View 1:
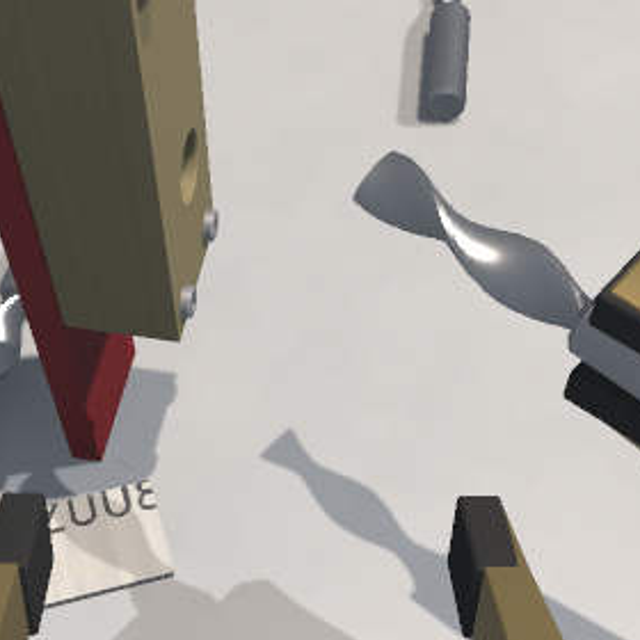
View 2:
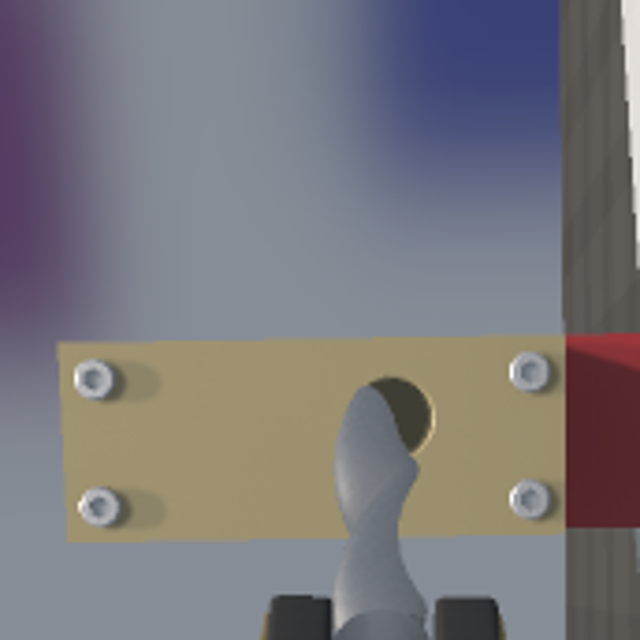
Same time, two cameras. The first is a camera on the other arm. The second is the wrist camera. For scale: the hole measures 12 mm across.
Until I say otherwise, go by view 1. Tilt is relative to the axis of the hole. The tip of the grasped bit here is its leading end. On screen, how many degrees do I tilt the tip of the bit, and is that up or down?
22.5°, down
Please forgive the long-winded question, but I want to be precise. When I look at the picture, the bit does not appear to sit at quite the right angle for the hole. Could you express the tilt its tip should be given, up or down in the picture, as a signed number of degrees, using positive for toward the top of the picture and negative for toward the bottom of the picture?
-22.5°
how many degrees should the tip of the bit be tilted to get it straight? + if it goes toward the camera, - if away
+25.2°
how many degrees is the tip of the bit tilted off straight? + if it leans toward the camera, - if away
-25.2°
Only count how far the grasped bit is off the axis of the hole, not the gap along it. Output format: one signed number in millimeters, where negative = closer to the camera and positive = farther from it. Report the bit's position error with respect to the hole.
-2.0
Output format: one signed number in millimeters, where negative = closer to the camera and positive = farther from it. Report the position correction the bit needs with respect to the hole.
2.0
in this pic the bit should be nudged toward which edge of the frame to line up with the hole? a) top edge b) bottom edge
b
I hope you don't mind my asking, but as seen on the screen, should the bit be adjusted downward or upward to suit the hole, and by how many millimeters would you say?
Downward, 2.2 mm
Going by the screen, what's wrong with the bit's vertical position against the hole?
It's high
